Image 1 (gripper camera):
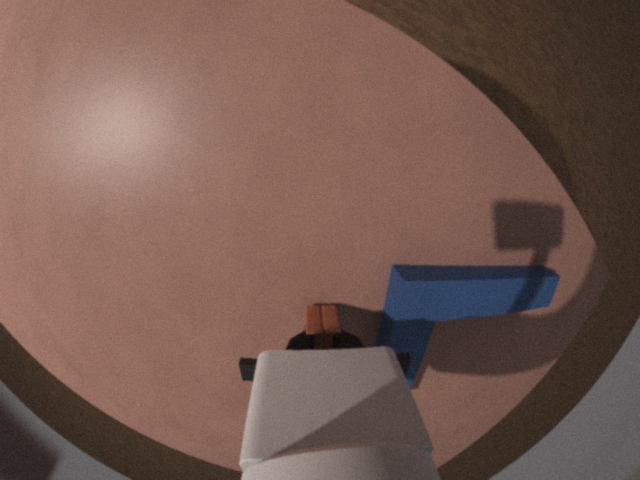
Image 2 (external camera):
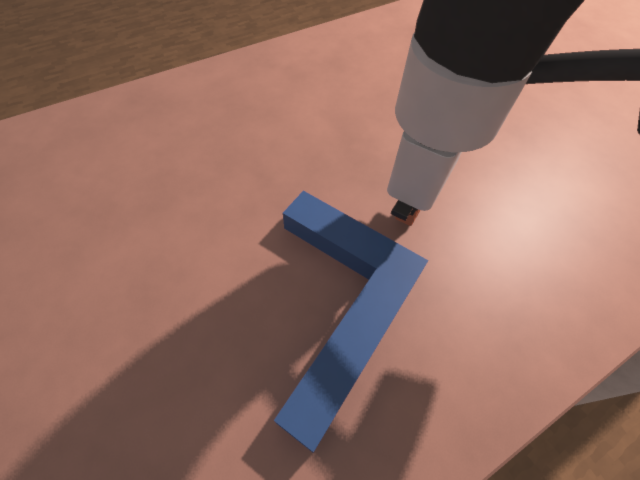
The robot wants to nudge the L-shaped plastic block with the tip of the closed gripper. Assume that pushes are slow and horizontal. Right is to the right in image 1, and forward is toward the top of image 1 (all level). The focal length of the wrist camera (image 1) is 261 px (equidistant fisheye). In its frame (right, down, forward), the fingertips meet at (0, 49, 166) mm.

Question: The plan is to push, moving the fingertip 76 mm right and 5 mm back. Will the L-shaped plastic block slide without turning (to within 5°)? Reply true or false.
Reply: true

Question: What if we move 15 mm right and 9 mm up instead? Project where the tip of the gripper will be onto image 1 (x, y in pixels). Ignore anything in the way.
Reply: (344, 322)
